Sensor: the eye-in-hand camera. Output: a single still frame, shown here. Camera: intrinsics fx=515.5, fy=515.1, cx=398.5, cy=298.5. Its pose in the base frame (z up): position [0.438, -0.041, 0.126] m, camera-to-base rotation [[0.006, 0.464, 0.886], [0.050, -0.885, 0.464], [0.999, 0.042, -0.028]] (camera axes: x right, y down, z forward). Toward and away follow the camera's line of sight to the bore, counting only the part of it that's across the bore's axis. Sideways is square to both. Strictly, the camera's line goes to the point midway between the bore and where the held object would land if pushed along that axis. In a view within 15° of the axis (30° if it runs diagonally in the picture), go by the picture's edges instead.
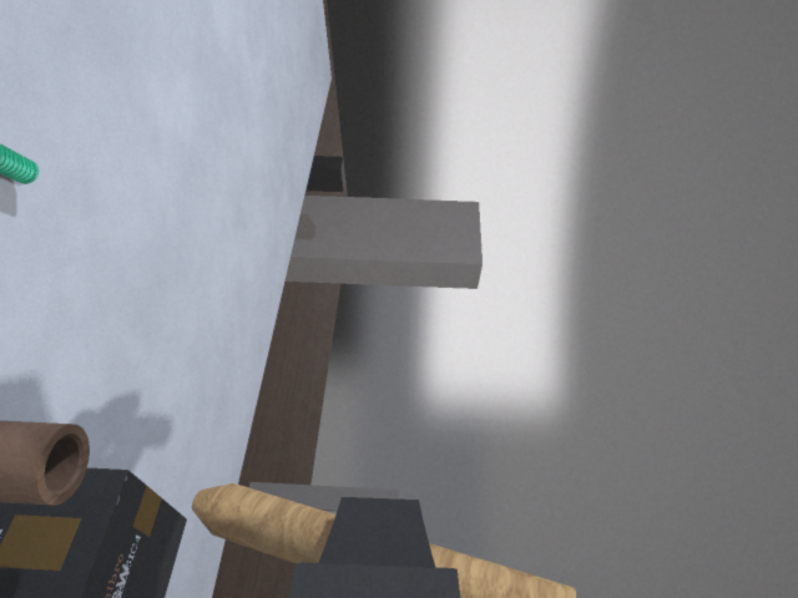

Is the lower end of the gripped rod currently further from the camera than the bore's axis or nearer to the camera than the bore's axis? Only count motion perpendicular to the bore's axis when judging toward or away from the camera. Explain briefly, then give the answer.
Leading end at (198, 500), bore at (65, 463)
Gap along the axis ≈ 30.0 mm
Pushed straight in, it lands at (74, 493)
Its miss has a component of 16.5 px further from the camera
Scale that way ≈ 2.6 px/mm
Offset = 16.5 / 2.6 = 6.3 mm
Final answer: further
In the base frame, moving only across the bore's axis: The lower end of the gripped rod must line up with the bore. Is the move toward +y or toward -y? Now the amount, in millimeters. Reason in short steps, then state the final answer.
Move toward the bottom of the picture ≈ -6.5 mm, along [0.12, -0.99, 0.00]
Move further from the camera ≈ -6.3 mm, along [0.99, 0.12, 0.00]
y: -6.5 × -0.99 + -6.3 × 0.12 = 5.7 mm
Final answer: 5.7 mm +y
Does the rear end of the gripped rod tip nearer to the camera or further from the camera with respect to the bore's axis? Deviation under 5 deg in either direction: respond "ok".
nearer
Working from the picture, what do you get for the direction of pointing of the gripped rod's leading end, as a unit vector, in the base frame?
[0.15, 0.23, -0.96]
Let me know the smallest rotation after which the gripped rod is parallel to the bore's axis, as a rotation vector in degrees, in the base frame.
[-13, 9, 0]
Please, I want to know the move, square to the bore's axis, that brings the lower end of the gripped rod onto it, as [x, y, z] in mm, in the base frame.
[-7.1, 5.7, 0.0]
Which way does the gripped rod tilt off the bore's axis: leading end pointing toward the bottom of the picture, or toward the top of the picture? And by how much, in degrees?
12 deg up
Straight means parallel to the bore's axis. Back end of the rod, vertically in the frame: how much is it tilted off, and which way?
12°, down
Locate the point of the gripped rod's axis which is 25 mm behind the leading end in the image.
(293, 531)
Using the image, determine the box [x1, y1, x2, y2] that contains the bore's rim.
[47, 437, 82, 491]
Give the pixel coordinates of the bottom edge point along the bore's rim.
(58, 491)
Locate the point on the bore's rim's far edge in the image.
(80, 465)
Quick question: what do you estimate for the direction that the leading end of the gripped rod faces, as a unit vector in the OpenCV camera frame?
[-0.95, -0.17, 0.26]
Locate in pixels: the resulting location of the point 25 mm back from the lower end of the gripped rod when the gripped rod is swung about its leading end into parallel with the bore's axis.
(304, 506)
